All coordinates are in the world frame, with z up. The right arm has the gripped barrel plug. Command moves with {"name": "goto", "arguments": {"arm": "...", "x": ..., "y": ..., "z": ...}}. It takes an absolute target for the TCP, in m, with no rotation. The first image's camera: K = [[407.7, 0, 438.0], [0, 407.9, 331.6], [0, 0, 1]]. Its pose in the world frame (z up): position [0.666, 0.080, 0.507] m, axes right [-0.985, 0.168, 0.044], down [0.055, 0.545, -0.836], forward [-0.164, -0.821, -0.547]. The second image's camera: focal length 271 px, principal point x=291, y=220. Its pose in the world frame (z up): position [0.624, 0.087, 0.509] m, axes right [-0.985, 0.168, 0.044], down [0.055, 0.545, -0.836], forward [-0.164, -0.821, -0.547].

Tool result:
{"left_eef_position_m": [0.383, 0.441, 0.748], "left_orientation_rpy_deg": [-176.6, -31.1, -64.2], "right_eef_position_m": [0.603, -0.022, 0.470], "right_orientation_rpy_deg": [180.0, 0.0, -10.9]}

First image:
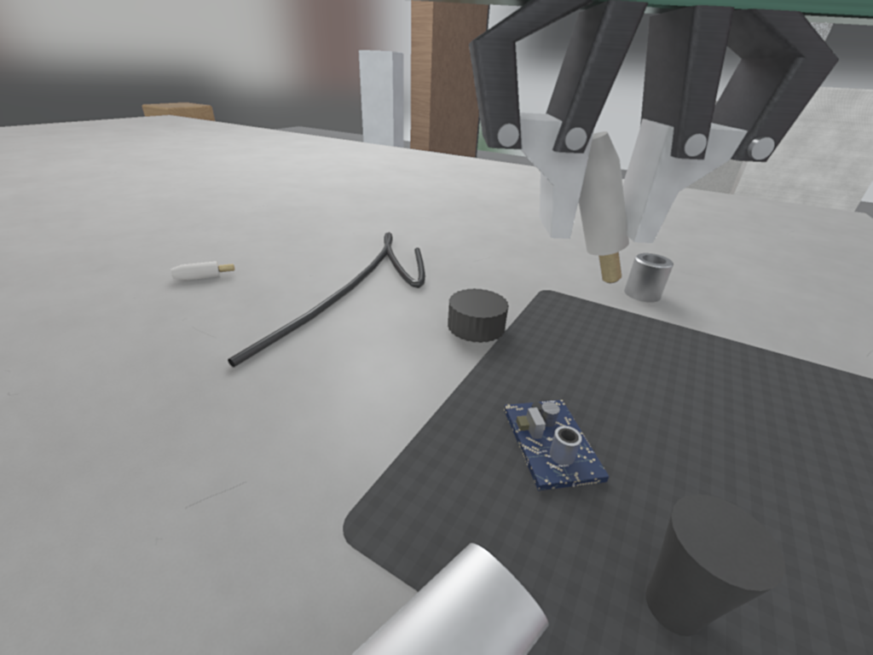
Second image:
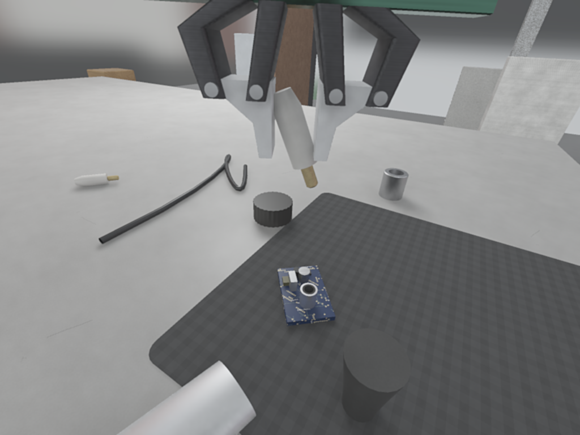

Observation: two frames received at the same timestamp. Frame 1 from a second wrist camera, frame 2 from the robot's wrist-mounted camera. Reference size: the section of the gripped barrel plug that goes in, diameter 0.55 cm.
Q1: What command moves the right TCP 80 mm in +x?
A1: {"name": "goto", "arguments": {"arm": "right", "x": 0.683, "y": -0.022, "z": 0.470}}
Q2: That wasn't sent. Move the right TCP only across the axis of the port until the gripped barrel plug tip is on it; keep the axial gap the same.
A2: {"name": "goto", "arguments": {"arm": "right", "x": 0.598, "y": -0.027, "z": 0.470}}
